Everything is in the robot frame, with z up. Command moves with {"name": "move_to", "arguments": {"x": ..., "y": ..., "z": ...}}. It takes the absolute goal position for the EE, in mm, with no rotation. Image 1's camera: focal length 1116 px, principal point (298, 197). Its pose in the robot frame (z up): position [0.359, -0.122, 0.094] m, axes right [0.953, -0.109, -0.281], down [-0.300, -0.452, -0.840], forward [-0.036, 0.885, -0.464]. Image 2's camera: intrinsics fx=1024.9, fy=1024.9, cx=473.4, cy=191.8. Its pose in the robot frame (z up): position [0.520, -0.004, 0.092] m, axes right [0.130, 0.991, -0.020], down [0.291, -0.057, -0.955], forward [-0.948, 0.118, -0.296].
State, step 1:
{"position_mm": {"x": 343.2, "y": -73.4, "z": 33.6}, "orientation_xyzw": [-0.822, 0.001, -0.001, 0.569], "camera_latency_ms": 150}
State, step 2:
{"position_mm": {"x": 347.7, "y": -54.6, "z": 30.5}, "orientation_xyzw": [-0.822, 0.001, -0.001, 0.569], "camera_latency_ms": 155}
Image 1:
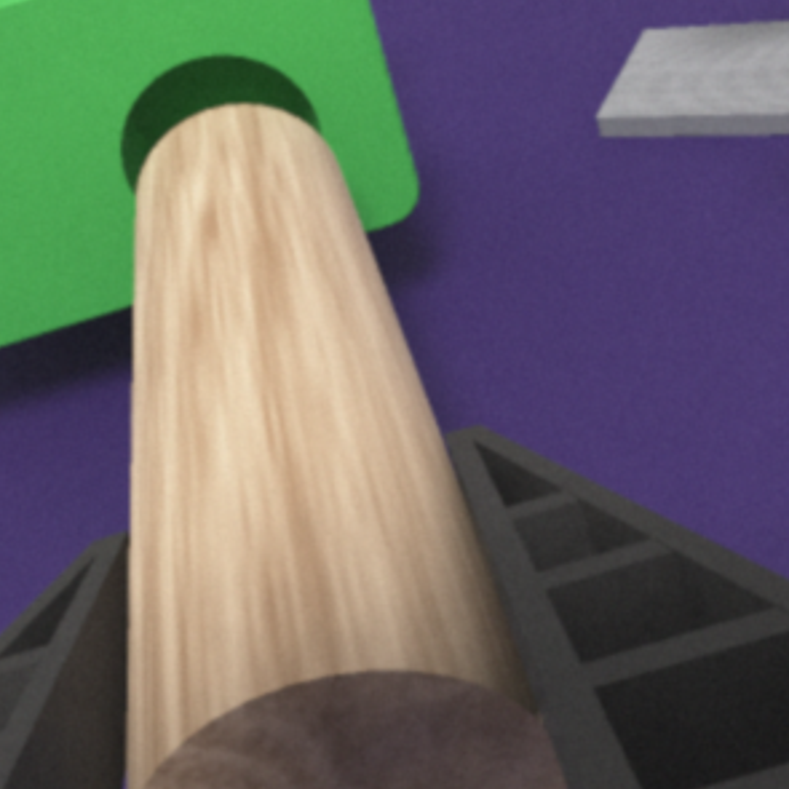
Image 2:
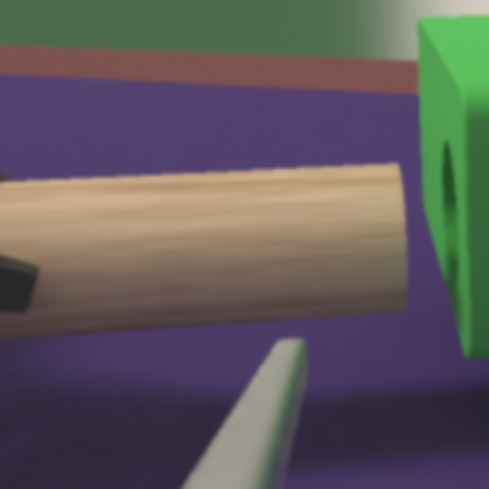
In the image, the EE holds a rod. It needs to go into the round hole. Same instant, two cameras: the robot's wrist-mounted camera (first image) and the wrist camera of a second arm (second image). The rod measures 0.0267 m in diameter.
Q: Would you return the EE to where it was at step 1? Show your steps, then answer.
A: Now at {"x": 347.7, "y": -54.6, "z": 30.5}
Move by {"x": -4.5, "y": -18.8, "z": 3.1}
x: 347.7 - 4.5 = 343.2
y: -54.6 - 18.8 = -73.4
z: 30.5 + 3.1 = 33.6
So: {"name": "move_to", "arguments": {"x": 343.2, "y": -73.4, "z": 33.6}}
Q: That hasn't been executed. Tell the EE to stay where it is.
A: {"name": "move_to", "arguments": {"x": 347.7, "y": -54.6, "z": 30.5}}
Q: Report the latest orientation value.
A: [-0.822, 0.001, -0.001, 0.569]
